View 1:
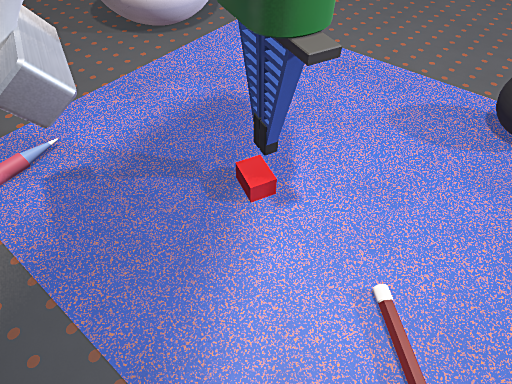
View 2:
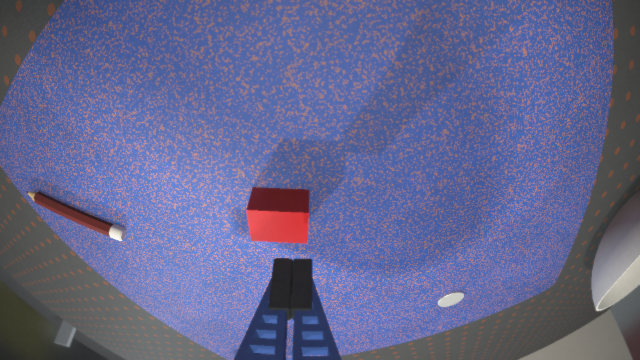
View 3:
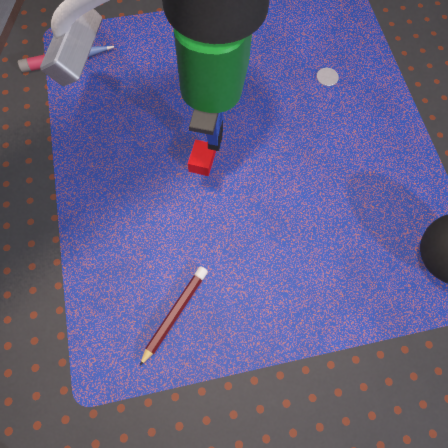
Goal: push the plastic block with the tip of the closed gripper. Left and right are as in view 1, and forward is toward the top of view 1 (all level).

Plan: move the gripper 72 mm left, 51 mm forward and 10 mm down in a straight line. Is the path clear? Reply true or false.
true
